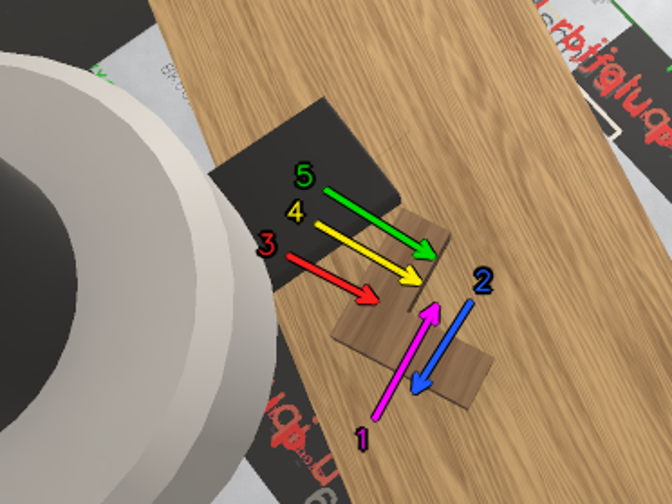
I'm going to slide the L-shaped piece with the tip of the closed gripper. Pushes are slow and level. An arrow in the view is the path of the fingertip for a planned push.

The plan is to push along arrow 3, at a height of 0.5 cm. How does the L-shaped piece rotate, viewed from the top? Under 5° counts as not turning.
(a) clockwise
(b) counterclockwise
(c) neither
c
